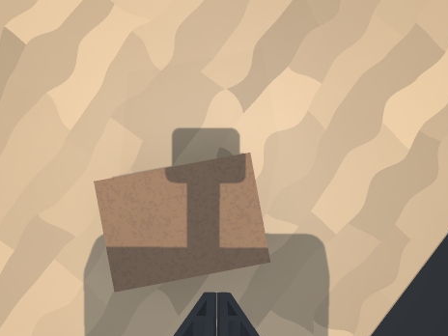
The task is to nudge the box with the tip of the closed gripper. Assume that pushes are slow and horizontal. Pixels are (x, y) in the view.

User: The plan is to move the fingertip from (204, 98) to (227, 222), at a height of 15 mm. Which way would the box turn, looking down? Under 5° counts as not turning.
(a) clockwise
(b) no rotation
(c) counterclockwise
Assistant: a
